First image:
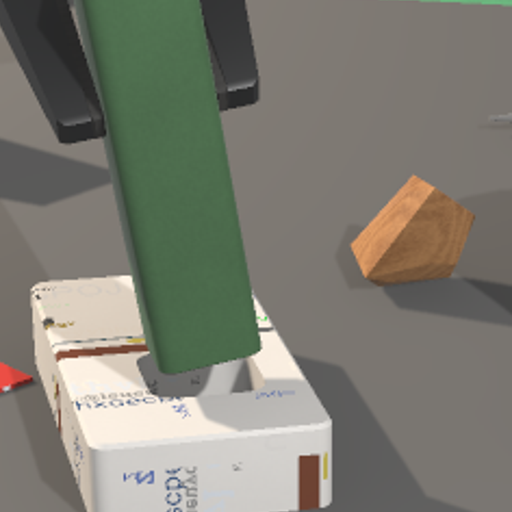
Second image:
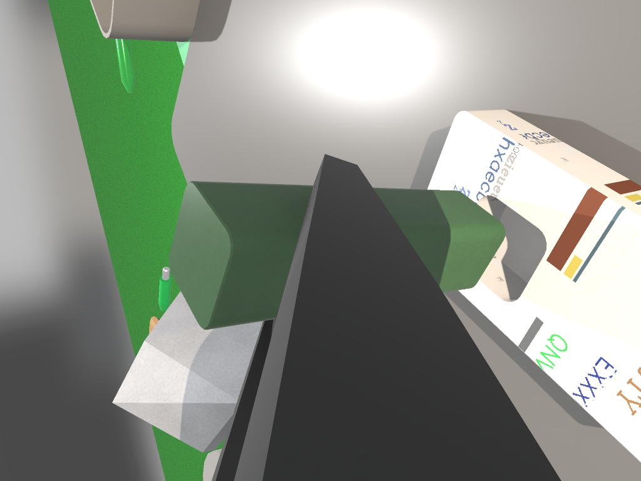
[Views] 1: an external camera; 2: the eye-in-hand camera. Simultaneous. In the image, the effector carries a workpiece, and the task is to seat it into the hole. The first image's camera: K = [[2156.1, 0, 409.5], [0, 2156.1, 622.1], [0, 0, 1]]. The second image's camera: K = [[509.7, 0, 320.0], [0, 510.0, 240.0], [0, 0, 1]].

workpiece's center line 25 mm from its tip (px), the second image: [384, 243]
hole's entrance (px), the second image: [498, 248]
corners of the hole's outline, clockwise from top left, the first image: [132, 354], [245, 345], [270, 389], [152, 400]
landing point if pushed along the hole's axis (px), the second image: [482, 234]
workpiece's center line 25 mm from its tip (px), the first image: [176, 206]

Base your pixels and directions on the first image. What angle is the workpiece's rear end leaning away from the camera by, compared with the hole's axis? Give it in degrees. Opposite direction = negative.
-1
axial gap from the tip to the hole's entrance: 7.0 mm

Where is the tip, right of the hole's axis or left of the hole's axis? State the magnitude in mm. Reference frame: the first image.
0.6 mm right

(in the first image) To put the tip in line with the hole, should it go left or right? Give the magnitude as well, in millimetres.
0.6 mm left
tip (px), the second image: [462, 239]
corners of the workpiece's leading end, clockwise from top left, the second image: [453, 185], [511, 229], [471, 293], [420, 247]
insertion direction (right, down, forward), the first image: [-0.02, 0.87, 0.49]
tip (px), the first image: [203, 345]
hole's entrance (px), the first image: [200, 372]

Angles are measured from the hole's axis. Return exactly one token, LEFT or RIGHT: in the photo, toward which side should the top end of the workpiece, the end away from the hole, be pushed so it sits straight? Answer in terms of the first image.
RIGHT

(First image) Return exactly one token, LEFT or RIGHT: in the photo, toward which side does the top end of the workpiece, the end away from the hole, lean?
LEFT
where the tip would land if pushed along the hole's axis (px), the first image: [204, 384]

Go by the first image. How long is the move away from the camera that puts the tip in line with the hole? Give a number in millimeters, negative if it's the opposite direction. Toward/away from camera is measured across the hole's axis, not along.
+5.2

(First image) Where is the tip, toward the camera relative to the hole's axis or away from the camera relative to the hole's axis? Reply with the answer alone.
toward
